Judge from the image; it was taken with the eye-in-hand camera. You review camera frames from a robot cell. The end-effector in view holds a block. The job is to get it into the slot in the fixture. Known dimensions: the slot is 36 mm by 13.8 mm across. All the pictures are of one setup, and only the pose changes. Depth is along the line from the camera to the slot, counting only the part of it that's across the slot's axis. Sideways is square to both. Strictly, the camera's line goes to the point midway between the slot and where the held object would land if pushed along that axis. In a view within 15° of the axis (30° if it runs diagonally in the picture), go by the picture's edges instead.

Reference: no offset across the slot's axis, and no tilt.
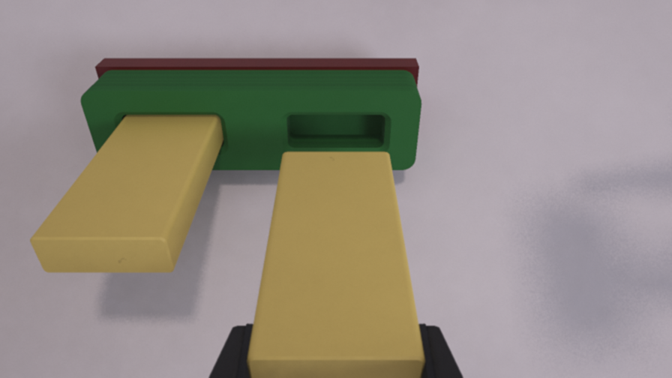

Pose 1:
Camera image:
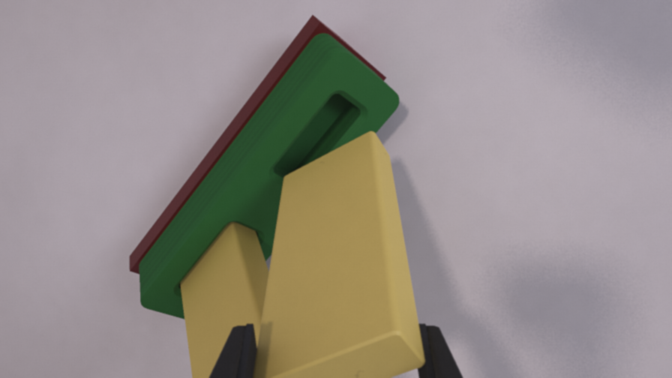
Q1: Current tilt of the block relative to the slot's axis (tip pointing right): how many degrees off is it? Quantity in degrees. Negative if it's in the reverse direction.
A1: 17
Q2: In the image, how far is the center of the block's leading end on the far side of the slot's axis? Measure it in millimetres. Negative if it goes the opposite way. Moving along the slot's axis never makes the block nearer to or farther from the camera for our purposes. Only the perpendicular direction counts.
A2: 2.2
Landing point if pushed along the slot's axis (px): (322, 147)

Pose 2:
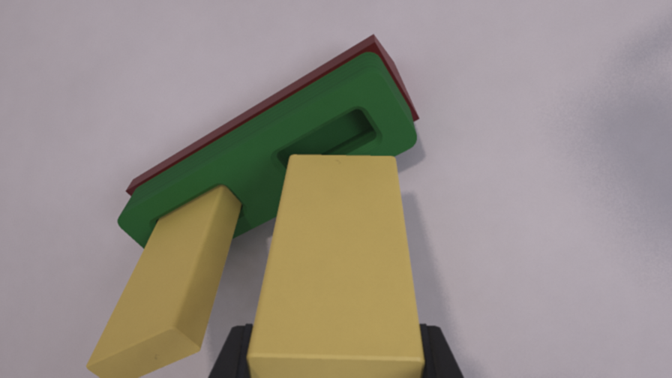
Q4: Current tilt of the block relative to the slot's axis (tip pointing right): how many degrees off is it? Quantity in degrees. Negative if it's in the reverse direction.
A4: 1
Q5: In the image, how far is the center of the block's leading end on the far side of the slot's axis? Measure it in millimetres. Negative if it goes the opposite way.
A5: -0.6
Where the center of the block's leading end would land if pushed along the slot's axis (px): (342, 147)

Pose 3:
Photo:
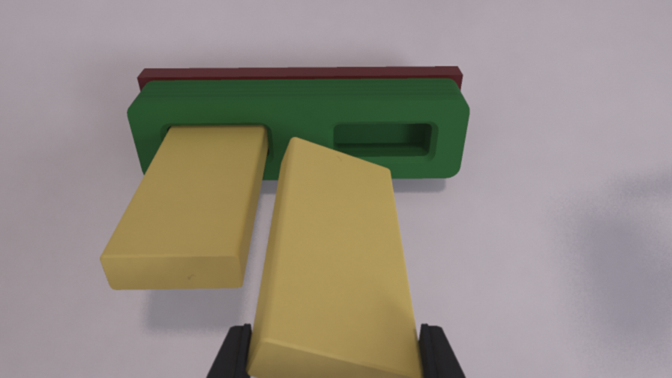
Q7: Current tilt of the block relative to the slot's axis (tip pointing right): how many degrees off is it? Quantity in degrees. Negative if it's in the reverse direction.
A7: 1
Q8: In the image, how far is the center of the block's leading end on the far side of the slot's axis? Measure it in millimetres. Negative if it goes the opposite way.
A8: -4.8
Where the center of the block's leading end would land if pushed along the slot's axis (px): (334, 137)

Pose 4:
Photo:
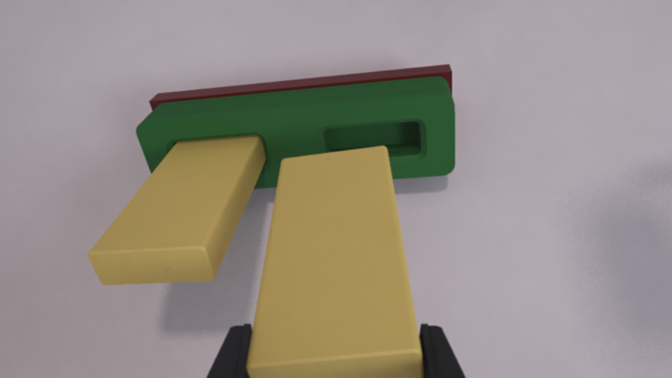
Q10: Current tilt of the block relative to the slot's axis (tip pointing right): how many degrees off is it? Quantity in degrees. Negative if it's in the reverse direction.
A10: -5
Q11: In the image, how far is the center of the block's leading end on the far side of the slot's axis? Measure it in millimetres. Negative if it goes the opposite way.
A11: -2.3
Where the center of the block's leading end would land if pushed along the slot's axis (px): (341, 135)

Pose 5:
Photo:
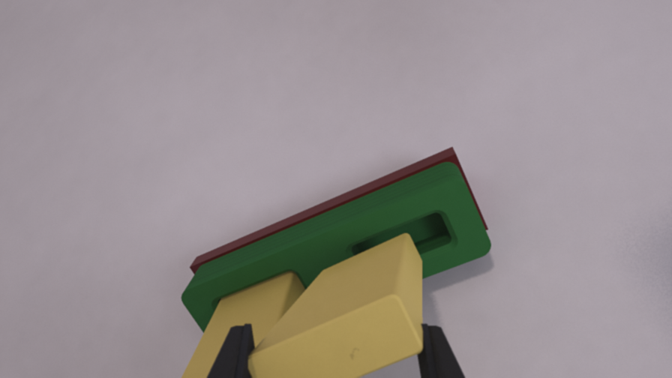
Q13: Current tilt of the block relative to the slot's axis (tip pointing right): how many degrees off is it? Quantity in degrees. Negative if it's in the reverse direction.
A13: 4
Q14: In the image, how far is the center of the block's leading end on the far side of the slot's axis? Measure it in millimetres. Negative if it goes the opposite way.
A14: 1.9
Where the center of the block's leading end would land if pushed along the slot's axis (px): (371, 252)

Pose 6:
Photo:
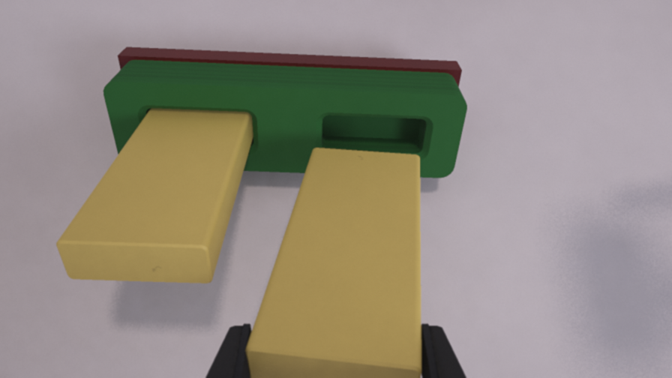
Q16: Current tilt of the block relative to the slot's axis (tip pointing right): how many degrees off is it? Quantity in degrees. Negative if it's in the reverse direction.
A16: 8
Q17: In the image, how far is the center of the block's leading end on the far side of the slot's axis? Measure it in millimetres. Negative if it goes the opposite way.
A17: 2.5
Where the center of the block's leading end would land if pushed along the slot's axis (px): (363, 145)

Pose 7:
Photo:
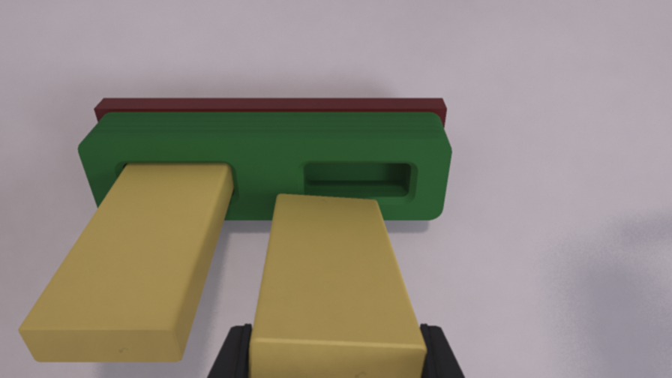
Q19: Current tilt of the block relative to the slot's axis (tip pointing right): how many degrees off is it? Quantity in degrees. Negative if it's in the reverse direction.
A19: -3
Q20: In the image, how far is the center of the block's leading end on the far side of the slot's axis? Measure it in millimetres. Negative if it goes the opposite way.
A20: 10.7
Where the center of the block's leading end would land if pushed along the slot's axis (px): (326, 209)
